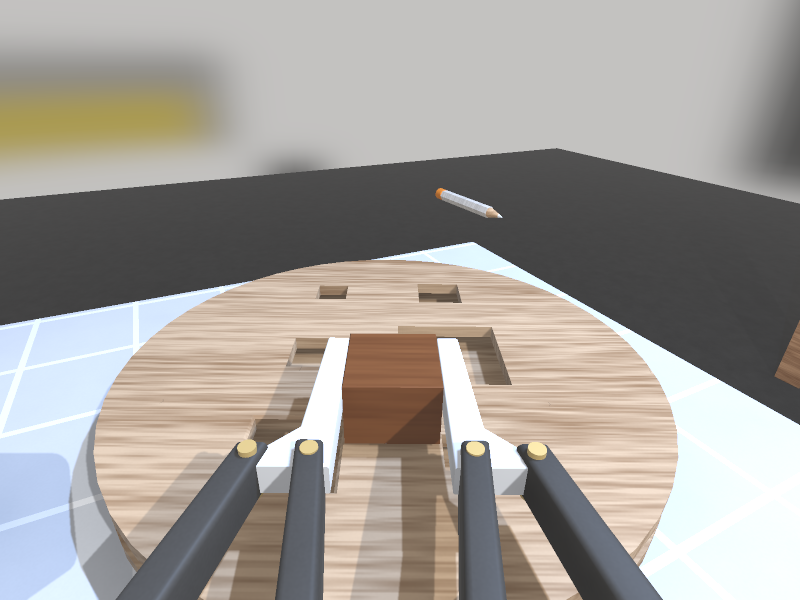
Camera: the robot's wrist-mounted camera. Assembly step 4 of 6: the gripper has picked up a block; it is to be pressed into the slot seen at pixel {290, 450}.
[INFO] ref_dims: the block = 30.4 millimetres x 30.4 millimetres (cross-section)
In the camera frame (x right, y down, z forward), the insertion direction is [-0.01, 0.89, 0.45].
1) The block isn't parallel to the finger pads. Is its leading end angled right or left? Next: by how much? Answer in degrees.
0.0 degrees
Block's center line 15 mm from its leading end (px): (392,377)
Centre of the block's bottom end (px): (392,412)

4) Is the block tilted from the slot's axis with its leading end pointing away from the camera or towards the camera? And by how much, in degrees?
0.0 degrees
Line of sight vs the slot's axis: 46.1 degrees
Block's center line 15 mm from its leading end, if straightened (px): (392,377)
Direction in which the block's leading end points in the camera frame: [-0.01, 0.89, 0.45]

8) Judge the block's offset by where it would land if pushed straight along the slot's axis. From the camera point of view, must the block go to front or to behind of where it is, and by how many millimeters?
To front, 11.1 mm
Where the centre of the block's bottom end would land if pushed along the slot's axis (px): (392,418)

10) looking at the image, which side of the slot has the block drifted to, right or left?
right

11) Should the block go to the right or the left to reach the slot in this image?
The left
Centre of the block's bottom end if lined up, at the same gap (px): (289,444)
